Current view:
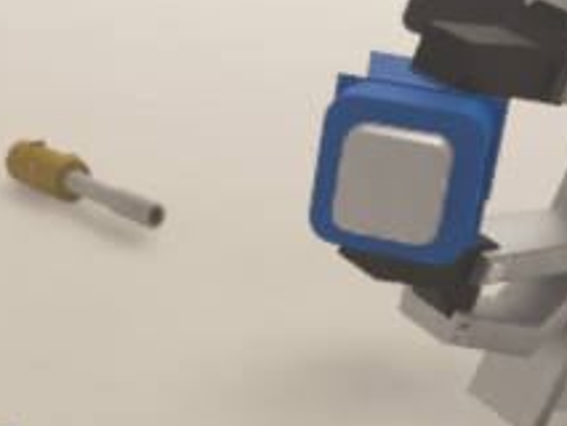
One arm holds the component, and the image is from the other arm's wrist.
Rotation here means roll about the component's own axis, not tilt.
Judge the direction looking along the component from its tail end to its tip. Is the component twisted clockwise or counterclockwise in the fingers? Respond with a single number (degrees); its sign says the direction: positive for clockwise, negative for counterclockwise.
11.4
